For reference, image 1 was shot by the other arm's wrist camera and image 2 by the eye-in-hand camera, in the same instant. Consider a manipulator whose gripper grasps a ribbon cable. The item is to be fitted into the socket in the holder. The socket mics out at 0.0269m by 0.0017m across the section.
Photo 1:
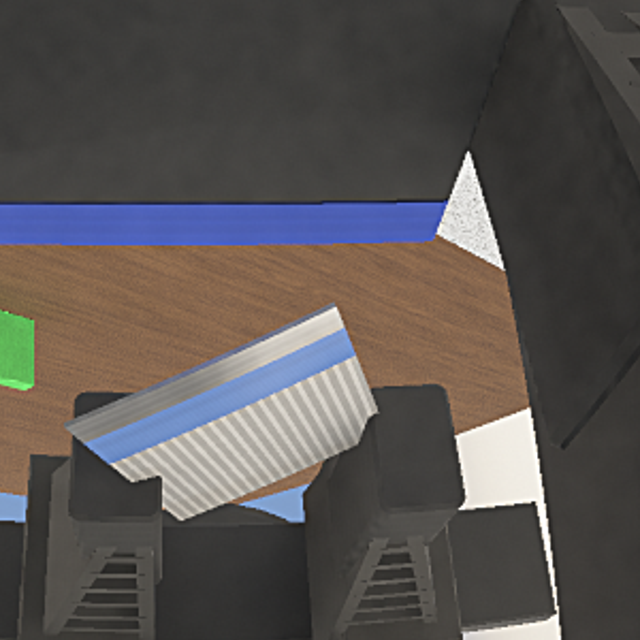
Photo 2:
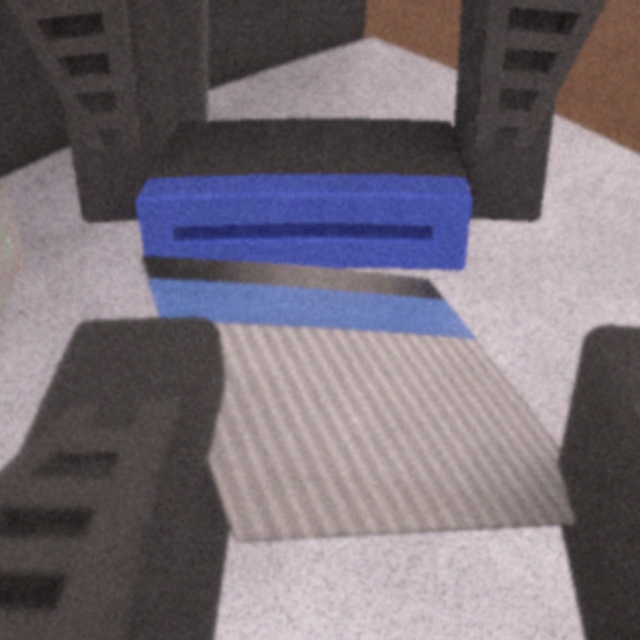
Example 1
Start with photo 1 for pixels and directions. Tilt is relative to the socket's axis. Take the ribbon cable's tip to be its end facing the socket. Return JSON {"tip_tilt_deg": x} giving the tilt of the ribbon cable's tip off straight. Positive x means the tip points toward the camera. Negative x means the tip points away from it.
{"tip_tilt_deg": 3}

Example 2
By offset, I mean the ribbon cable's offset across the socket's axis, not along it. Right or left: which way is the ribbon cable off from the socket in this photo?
It's off to the right.

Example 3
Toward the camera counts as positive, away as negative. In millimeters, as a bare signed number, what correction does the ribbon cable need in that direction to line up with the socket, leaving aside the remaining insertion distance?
-5.2

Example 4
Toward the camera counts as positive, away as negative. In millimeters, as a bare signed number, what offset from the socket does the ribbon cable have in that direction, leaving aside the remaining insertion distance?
5.2

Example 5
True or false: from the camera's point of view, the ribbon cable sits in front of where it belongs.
True

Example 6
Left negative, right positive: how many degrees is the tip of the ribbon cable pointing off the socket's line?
-20°
